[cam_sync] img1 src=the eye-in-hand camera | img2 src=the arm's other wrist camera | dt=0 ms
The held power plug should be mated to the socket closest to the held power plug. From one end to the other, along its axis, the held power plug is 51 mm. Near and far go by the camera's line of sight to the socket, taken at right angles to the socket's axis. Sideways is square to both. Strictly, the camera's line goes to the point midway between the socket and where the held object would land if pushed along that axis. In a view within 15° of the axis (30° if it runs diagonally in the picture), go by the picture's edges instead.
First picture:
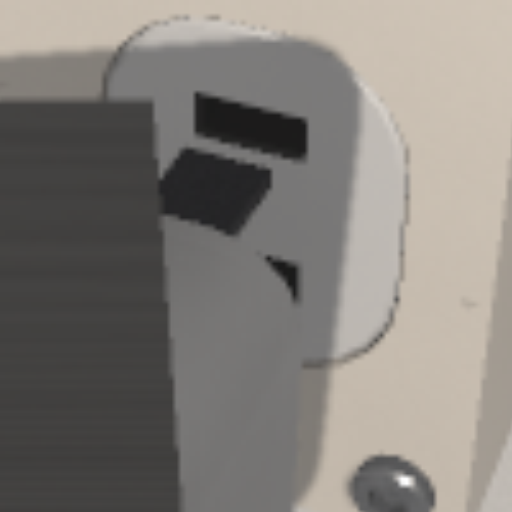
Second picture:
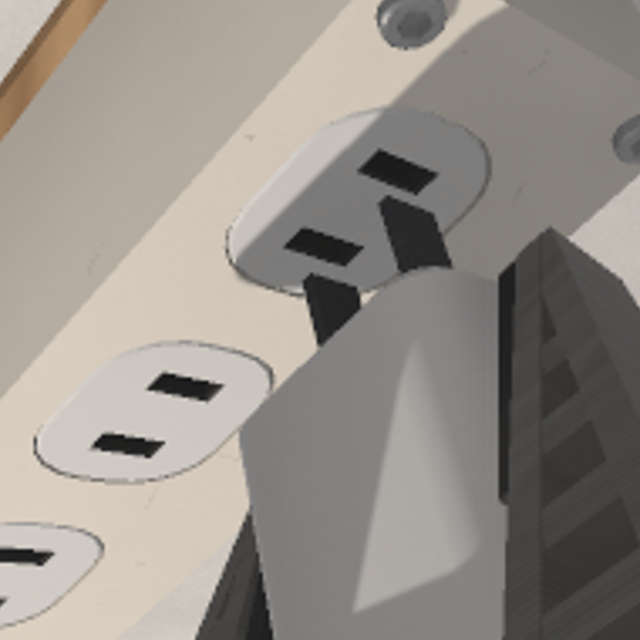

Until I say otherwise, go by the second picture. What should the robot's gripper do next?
It's lined up and straight, so push it straight in.
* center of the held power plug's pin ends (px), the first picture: [227, 238]
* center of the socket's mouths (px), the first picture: [247, 200]
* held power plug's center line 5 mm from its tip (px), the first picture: [199, 280]
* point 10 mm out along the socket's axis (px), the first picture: [191, 282]
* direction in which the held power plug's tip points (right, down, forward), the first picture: [0.41, -0.48, 0.78]
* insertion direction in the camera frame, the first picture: [0.41, -0.48, 0.77]
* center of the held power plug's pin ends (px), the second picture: [366, 244]
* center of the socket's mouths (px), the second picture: [360, 211]
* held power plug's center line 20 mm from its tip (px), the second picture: [415, 408]
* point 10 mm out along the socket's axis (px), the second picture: [383, 284]
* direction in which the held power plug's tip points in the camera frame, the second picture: [-0.29, -0.71, 0.64]
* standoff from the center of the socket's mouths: 4.8 mm
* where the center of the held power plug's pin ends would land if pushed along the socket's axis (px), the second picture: [356, 210]
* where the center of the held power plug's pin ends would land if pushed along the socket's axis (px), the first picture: [253, 200]
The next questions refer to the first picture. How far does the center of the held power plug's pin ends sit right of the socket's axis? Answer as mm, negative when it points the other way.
0.4
